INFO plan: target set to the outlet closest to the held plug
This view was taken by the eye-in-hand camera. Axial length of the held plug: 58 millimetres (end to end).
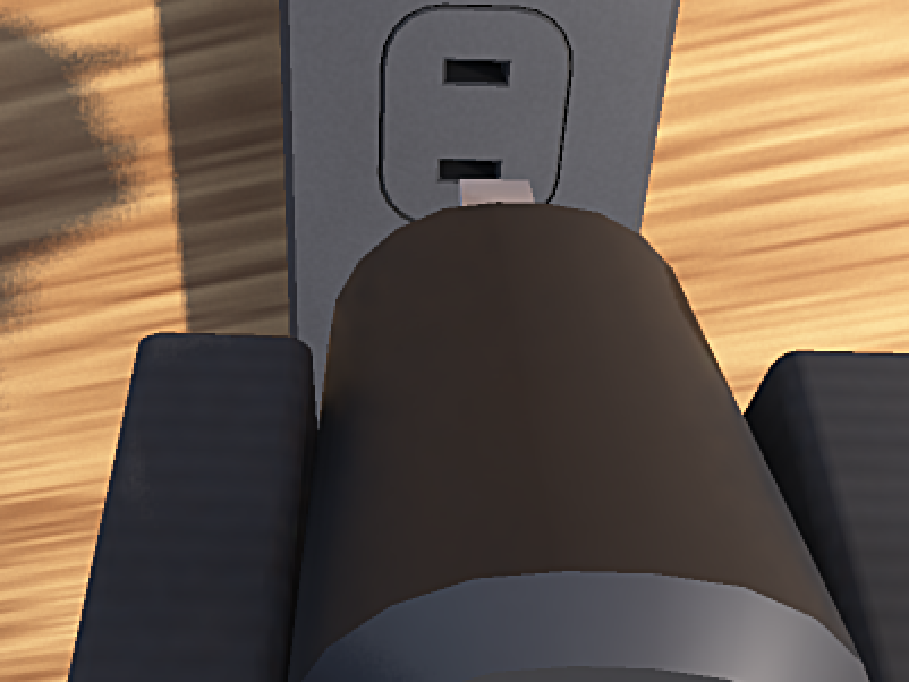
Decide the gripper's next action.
It's lined up and straight, so slide it straight in.
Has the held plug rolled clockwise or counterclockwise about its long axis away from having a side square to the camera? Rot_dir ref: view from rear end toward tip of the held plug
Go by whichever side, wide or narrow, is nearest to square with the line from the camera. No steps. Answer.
Clockwise
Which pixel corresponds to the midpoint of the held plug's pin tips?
(487, 246)
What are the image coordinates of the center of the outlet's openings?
(472, 123)
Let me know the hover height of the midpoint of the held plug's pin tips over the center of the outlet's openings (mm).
33.3 mm
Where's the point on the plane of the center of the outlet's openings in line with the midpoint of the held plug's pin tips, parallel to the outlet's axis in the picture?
(470, 124)
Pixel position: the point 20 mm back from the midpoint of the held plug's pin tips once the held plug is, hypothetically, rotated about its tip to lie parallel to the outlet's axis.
(504, 362)
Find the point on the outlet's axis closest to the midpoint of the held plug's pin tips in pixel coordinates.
(489, 245)
